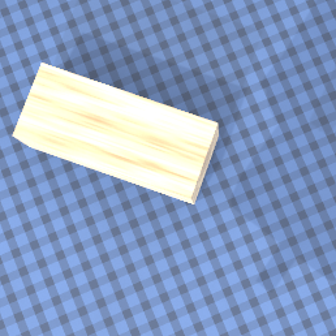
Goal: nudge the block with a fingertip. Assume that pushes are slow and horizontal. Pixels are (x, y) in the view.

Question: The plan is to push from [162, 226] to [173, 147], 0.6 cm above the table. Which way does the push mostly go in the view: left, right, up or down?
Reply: up

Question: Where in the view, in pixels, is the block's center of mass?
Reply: [120, 135]

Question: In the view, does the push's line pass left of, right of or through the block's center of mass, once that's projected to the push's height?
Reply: Right of it

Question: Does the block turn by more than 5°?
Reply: Yes.
